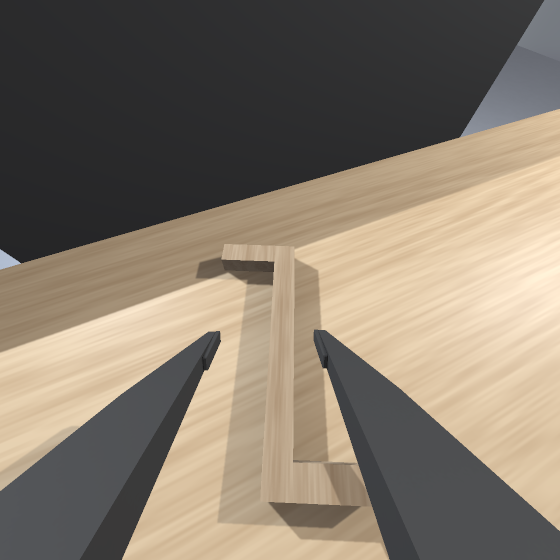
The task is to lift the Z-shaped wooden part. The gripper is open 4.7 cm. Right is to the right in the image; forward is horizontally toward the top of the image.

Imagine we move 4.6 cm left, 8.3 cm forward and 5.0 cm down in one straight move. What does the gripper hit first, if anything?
The Z-shaped wooden part

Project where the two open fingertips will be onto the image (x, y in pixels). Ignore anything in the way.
[190, 261] and [245, 260]

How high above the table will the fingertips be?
0.7 cm

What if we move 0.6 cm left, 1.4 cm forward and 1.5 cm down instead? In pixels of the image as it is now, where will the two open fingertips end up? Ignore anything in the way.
[218, 321] and [299, 320]

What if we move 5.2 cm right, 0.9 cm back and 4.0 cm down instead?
[315, 371] and [389, 370]

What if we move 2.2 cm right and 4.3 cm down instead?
[267, 358] and [339, 357]
